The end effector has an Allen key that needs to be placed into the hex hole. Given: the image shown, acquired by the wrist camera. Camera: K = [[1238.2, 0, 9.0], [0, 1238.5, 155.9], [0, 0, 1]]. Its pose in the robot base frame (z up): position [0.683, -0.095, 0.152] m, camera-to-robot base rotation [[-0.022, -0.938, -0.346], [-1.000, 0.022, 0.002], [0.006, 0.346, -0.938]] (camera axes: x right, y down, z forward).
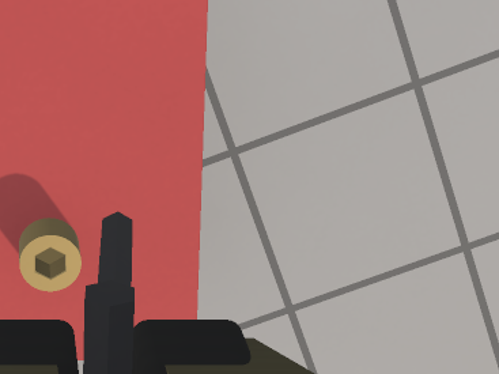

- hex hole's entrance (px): (50, 263)
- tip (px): (117, 226)
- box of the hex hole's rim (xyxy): [35, 248, 65, 278]
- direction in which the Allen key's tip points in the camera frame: [0.10, -0.36, 0.93]
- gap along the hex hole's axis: 19.8 mm
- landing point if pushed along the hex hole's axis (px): (101, 154)
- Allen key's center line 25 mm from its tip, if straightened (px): (146, 356)
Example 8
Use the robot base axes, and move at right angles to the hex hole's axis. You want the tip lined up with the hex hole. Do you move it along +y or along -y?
+y
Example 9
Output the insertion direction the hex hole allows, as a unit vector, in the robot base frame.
[0.00, 0.00, -1.00]
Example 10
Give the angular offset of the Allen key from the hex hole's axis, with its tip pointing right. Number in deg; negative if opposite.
6
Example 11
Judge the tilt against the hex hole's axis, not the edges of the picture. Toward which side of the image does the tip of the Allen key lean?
Right
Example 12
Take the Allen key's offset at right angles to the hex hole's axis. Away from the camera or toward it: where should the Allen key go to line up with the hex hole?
Away from it
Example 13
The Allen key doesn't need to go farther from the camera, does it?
Yes, it does.
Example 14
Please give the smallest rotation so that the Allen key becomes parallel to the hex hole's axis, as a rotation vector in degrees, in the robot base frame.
[6, 1, 0]
